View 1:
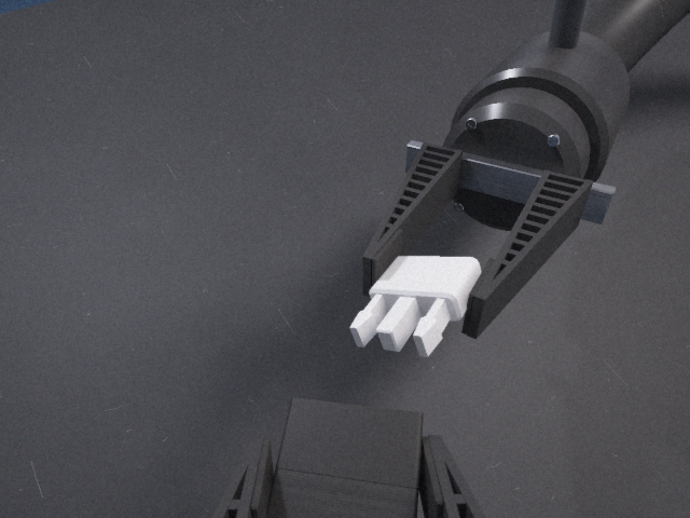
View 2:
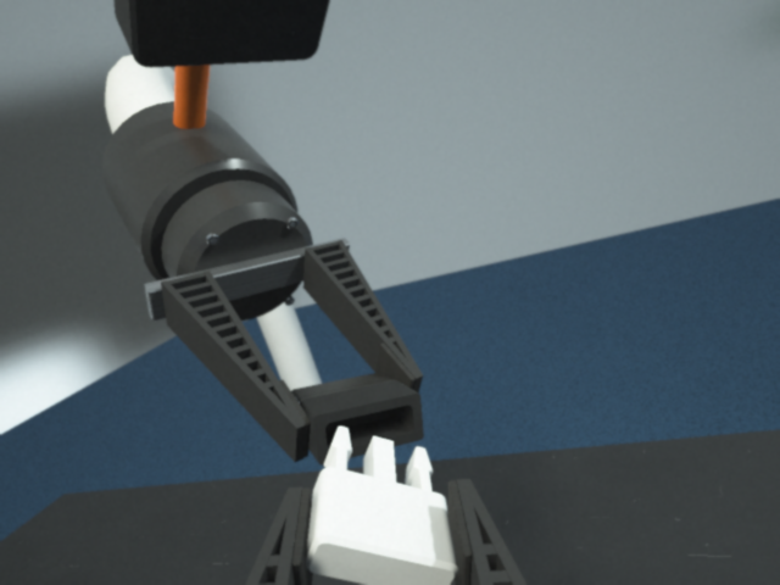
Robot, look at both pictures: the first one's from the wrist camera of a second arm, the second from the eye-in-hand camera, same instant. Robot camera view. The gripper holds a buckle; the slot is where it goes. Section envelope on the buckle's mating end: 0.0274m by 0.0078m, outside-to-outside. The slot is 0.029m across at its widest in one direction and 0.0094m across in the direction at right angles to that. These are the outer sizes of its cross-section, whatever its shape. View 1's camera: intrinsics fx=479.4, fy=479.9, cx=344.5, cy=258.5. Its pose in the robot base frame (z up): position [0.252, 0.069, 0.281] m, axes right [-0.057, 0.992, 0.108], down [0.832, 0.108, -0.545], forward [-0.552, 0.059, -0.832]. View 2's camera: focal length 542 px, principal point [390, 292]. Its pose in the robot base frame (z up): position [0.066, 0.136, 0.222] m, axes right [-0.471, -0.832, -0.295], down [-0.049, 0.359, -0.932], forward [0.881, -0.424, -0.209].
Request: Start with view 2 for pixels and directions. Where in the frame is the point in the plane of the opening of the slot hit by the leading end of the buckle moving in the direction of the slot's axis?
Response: [352, 424]
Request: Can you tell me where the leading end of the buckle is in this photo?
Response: [378, 448]
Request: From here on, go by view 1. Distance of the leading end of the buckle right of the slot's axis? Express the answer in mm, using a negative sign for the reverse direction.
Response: 6
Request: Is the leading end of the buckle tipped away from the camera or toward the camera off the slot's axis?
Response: toward
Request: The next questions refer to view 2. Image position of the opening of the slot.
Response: [371, 428]
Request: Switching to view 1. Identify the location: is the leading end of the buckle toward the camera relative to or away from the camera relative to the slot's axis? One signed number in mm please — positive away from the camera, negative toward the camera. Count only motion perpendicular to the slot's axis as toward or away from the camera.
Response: -3
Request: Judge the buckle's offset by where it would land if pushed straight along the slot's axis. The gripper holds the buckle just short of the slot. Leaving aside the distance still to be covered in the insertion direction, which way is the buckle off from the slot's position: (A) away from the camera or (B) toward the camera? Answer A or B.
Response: B
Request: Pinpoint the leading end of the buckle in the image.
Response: [387, 341]
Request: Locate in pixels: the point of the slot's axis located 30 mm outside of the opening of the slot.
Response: [371, 317]
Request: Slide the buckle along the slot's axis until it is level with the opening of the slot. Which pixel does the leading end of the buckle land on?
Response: [378, 413]
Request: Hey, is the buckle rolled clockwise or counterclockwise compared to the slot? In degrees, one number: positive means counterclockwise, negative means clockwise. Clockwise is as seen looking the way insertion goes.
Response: -21.1
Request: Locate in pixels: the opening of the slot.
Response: [358, 414]
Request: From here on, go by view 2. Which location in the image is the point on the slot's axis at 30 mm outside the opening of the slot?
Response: [412, 464]
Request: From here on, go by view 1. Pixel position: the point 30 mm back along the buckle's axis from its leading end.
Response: [428, 281]
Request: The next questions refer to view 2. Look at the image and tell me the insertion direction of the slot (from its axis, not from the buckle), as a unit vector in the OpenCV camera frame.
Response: [-0.39, -0.09, 0.92]
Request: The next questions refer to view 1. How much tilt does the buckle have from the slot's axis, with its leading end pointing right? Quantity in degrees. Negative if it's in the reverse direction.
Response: -22.6
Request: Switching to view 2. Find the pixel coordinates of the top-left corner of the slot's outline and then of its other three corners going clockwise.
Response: [324, 423], [412, 403], [414, 432], [327, 453]
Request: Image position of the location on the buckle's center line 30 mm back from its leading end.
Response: [381, 539]
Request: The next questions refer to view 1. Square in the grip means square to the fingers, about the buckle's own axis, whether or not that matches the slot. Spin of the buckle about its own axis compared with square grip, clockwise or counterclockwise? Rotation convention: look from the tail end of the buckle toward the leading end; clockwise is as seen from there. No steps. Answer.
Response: clockwise
